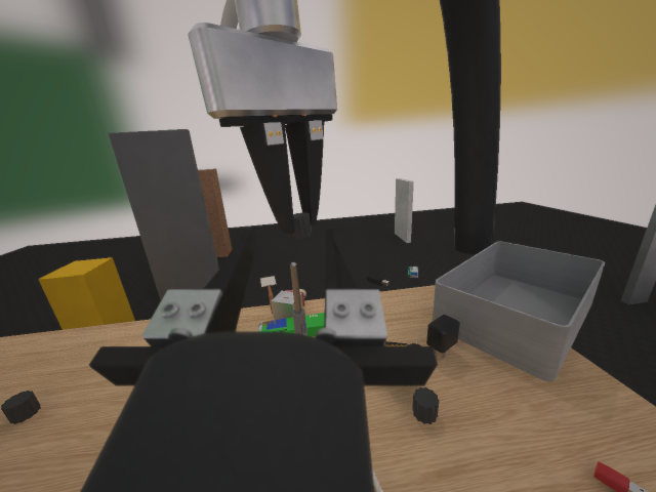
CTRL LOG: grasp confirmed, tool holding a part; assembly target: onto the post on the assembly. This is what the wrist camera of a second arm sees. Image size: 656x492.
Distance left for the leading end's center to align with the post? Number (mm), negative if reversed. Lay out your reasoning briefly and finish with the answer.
Leading end at (301, 235), post at (293, 263)
Gap along the axis ≈ 29.5 mm
Pushed straight on, it lands at (303, 260)
Its miss has a component of 10.8 px right
Scale that way ≈ 0.91 px/mm
Offset = 10.8 / 0.91 = 11.9 mm
Answer: +11.9
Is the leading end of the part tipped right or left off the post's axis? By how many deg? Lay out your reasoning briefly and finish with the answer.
Leading end at (301, 235)
20 mm back along its center line: (297, 217)
If it were straight, that would be at (299, 216)
The difference has a component of 1.7 px left
At about 0.96 px/mm, that's 1.7 / 0.96 = 1.8 mm
Its top leans asin(1.8 / 20) = 5° that way, so its leading end points right
Answer: 5 degrees right
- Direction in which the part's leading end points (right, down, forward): [0.14, 0.93, 0.35]
